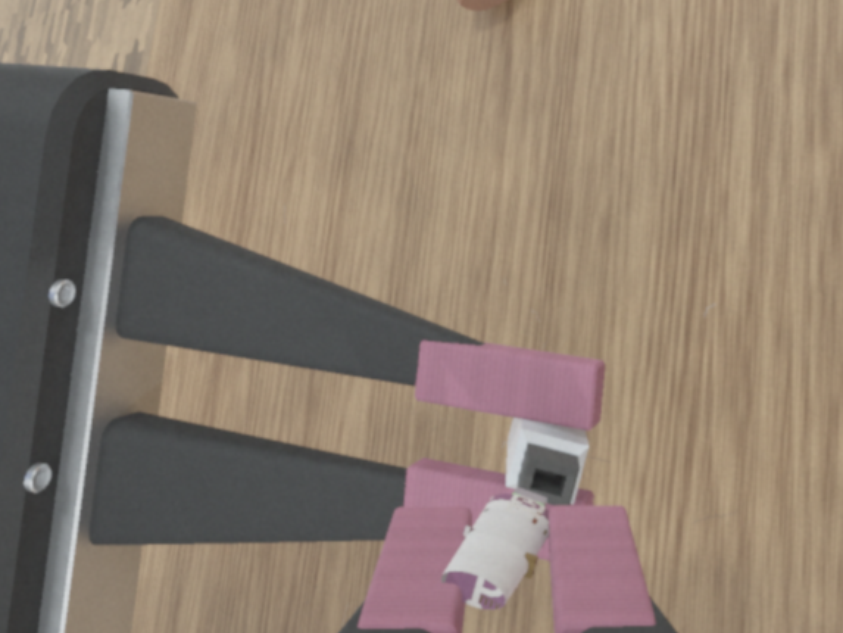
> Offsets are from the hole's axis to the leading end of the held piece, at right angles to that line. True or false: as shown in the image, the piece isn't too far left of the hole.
False
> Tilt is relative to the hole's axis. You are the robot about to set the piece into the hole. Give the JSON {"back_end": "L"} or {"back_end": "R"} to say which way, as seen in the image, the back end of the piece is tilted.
{"back_end": "L"}
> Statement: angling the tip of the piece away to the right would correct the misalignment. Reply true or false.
false
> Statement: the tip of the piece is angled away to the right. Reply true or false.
true
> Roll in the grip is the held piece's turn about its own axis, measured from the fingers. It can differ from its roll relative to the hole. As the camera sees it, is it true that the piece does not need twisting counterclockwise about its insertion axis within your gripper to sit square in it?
No
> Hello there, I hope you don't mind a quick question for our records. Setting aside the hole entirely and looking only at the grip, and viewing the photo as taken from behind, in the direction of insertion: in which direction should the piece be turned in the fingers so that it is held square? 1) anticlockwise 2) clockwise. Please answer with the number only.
1
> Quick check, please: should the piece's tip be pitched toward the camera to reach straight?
Yes
